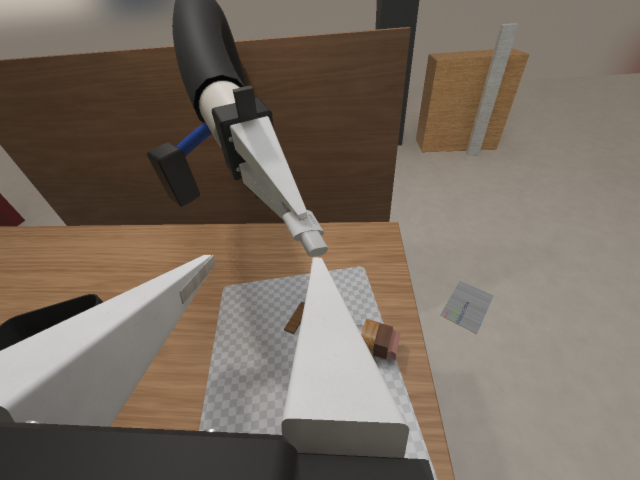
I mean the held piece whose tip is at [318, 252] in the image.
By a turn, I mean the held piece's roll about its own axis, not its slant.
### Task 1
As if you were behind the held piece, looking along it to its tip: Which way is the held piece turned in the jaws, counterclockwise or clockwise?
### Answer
Counterclockwise
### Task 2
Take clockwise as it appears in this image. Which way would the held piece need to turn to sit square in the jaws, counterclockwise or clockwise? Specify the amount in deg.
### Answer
18 deg counterclockwise
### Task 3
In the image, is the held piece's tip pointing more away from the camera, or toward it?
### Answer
Toward
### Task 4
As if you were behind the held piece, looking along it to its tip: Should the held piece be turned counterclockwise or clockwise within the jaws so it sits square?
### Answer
Clockwise
